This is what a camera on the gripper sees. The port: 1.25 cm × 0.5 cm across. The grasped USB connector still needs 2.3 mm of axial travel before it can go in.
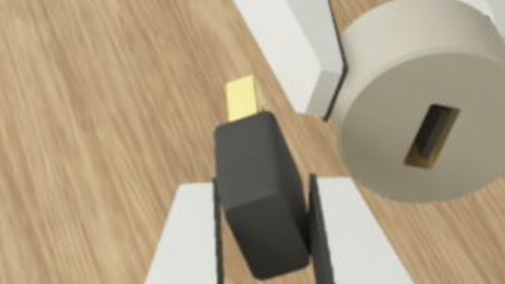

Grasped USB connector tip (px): (253, 110)
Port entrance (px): (431, 137)
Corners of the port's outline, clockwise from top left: (431, 102), (461, 108), (431, 170), (401, 164)
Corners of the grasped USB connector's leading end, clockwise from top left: (225, 83), (253, 73), (280, 136), (252, 145)
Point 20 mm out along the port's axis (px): (463, 225)
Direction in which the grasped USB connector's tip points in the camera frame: [0.02, -0.48, 0.88]
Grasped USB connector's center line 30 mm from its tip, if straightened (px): (270, 252)
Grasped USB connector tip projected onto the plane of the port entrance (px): (252, 101)
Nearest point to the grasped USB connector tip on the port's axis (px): (434, 146)

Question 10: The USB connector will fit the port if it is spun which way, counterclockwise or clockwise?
clockwise

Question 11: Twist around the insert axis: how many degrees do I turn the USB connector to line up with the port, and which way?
35°, clockwise

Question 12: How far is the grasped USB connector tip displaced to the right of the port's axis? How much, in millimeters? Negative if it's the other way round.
-25

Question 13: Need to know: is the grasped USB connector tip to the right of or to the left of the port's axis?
Left

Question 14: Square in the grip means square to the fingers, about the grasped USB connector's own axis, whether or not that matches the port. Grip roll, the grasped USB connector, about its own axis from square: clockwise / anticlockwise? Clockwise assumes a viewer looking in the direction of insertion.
Anticlockwise

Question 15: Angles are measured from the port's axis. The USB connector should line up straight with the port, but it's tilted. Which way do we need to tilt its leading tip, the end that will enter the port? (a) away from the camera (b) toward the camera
b

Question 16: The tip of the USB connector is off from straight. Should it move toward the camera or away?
toward

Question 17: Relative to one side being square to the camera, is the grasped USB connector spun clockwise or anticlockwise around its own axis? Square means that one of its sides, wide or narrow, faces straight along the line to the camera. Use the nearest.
Anticlockwise

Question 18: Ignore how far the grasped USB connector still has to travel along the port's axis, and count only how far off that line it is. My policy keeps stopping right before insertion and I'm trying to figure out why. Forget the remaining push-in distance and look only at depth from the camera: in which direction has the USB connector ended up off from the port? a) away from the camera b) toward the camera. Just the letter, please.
b

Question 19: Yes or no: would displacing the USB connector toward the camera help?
No
